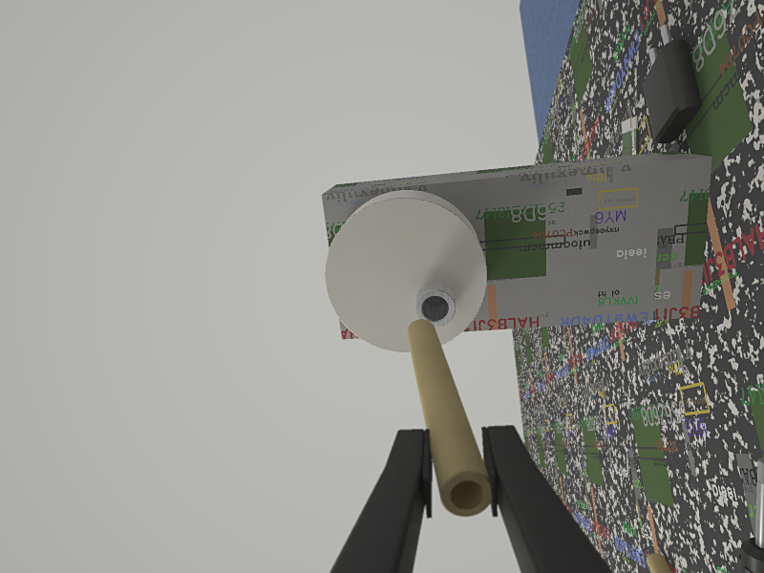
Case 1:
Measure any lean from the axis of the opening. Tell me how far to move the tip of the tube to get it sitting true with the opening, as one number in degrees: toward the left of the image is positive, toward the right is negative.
-7°

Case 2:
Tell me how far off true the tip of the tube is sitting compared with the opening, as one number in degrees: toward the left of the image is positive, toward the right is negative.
7°

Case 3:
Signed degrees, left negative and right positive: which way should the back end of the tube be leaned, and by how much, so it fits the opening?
-7°

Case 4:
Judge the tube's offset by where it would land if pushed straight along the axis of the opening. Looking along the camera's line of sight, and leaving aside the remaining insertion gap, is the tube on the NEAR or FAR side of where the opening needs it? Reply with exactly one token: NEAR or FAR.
NEAR

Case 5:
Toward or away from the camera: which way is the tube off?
Toward the camera

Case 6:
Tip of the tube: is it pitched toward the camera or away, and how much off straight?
Away, 3°

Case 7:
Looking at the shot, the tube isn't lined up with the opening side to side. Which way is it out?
Left

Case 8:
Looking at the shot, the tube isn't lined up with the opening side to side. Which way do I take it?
Right
